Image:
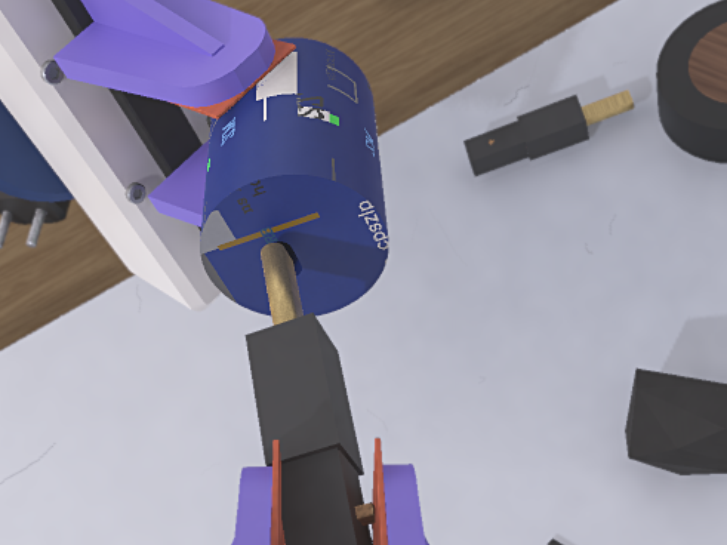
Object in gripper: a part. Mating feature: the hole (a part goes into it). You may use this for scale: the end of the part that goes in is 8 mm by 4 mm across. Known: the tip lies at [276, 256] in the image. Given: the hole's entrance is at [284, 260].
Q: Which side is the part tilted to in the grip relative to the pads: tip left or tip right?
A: Left
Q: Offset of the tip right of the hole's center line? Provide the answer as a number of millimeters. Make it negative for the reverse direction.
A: -1
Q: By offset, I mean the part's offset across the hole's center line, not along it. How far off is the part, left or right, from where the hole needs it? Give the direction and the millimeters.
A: 1 mm left
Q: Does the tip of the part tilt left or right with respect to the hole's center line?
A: Left
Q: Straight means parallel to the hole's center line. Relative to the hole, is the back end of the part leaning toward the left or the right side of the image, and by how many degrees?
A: Toward the right side, 9 degrees
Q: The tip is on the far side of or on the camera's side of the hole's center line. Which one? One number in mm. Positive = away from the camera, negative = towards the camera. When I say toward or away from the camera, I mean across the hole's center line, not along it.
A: -3
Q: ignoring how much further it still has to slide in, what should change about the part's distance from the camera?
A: make it farther
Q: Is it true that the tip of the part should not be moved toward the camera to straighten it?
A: Yes
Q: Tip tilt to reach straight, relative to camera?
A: 10° away from the camera.
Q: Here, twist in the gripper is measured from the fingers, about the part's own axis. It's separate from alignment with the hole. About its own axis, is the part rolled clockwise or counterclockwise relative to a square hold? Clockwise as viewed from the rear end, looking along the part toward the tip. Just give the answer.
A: Counterclockwise
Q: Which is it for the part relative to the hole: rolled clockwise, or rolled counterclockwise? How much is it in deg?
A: 2 degrees clockwise
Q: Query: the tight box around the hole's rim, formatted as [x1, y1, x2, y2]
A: [266, 241, 301, 277]
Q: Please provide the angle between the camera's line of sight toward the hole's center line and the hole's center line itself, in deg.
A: 42
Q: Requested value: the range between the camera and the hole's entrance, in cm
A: 15.5 cm
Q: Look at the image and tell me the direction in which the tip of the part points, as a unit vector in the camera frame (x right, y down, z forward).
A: [-0.16, -0.86, 0.48]
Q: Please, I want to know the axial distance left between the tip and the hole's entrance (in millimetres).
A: 2
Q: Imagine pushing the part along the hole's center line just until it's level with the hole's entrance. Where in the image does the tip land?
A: [276, 247]
